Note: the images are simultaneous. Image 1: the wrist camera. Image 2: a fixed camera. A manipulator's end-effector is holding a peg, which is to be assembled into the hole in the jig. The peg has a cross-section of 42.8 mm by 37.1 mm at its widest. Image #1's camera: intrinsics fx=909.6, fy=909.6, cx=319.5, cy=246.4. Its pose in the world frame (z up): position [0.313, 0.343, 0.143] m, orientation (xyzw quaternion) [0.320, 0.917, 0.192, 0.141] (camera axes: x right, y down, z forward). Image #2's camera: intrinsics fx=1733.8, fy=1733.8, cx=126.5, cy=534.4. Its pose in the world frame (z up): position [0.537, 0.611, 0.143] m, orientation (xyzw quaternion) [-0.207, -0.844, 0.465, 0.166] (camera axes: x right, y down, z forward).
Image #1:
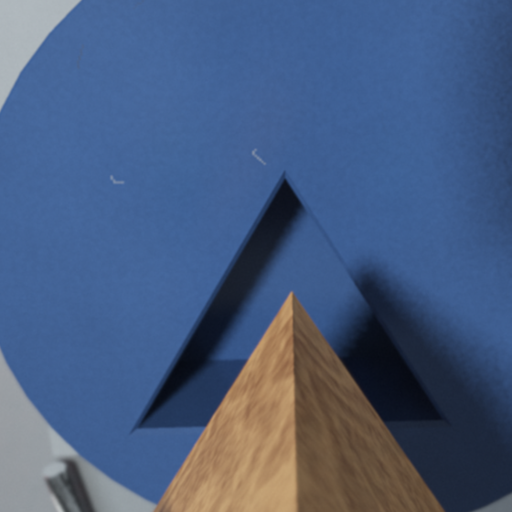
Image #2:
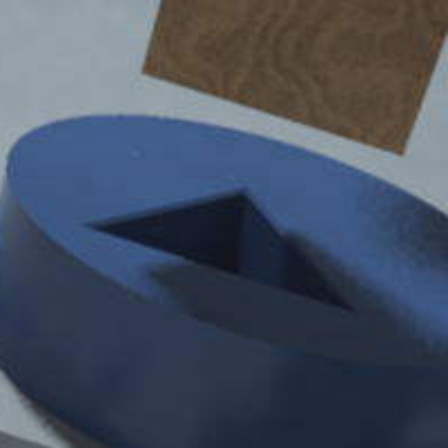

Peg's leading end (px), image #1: (295,478)
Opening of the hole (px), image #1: (289,352)
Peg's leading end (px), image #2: (278,93)
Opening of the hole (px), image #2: (229,239)
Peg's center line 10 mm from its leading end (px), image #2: (297,33)
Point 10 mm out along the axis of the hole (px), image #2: (246,185)
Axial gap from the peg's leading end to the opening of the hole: 26.5 mm
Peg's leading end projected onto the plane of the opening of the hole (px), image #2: (232,240)
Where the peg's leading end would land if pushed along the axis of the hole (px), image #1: (293,352)
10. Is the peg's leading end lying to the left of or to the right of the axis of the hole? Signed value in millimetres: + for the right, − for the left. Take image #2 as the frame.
0.5
